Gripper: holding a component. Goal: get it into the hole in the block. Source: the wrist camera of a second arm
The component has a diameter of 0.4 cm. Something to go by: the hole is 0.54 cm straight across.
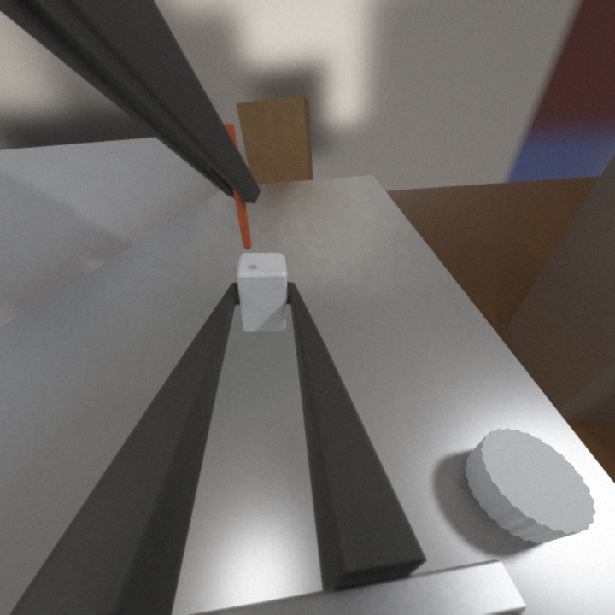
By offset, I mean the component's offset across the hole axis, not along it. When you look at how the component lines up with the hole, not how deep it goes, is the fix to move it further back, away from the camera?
Yes

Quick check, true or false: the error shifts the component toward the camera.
True

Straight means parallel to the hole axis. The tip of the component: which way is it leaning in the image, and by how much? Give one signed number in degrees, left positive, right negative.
-4°

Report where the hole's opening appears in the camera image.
(252, 266)

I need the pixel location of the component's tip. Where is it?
(247, 248)

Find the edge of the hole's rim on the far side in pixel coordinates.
(252, 264)

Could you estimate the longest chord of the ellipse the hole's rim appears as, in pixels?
11

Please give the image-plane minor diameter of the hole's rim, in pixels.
5

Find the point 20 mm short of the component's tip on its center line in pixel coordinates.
(240, 205)

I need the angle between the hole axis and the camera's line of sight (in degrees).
62

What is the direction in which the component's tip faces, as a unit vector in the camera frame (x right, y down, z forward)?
[-0.02, 0.76, 0.65]

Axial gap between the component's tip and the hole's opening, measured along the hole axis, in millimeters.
11.4 mm

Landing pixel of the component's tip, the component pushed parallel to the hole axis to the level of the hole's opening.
(249, 269)

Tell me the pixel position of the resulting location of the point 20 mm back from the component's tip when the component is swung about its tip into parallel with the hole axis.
(244, 204)
